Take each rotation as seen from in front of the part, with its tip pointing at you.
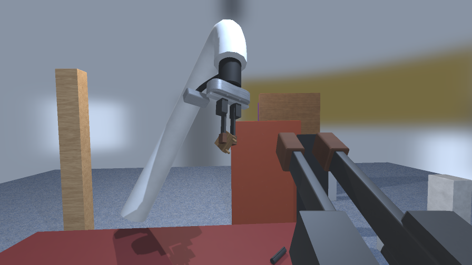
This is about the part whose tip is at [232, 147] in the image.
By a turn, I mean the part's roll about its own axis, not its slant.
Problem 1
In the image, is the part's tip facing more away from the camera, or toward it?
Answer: toward

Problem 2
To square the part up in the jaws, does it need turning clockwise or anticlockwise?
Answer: anticlockwise

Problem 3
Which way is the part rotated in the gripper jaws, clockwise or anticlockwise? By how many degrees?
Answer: 15 degrees clockwise
